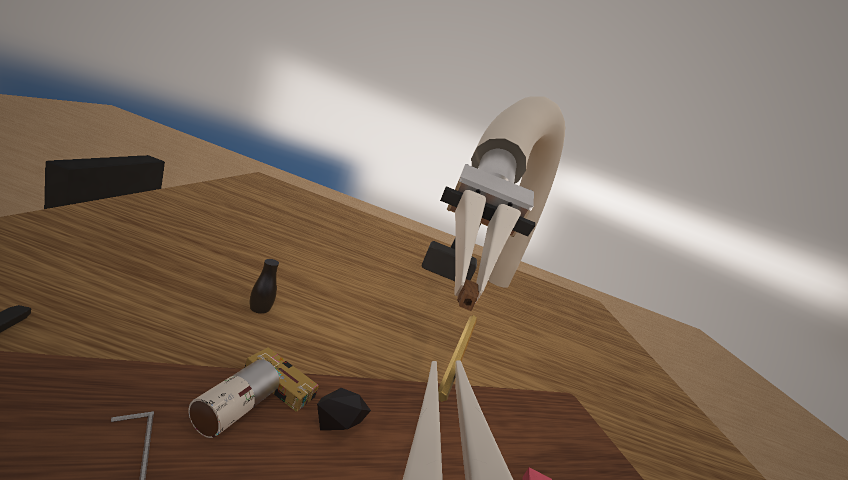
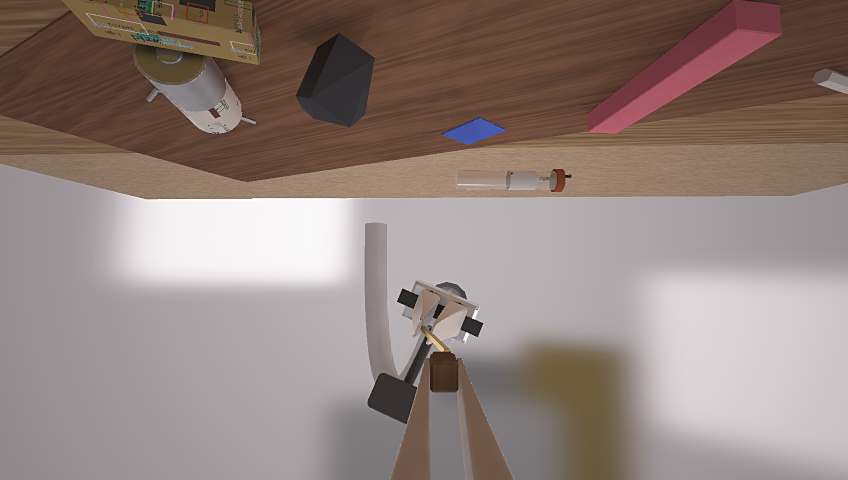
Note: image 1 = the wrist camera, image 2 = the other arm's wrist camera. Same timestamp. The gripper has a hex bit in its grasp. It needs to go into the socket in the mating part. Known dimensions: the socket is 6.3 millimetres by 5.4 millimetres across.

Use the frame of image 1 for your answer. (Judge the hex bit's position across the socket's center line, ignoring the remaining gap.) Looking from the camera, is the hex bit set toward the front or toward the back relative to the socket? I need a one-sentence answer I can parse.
It is set toward the back.
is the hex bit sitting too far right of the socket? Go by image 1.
yes
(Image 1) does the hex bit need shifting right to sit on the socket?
no
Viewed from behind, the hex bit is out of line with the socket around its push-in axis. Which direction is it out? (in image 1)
Counterclockwise
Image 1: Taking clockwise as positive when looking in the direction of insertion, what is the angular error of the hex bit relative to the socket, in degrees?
-22°
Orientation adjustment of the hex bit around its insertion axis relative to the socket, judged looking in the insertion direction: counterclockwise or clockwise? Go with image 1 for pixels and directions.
clockwise
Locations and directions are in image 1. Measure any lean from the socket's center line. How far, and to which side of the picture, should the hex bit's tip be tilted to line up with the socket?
10° to the left
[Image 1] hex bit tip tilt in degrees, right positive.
10
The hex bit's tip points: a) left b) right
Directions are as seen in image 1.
b
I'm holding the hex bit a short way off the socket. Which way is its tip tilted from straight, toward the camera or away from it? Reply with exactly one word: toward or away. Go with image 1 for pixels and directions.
away
